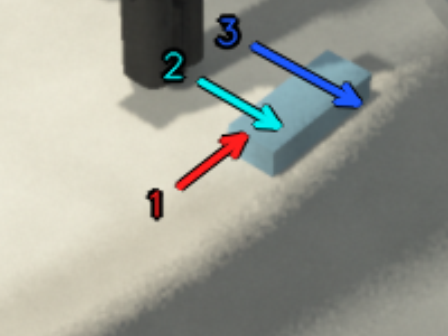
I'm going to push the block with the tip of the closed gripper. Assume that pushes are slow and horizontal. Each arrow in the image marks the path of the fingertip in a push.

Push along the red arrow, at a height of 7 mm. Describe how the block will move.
It slides along with almost no turn.
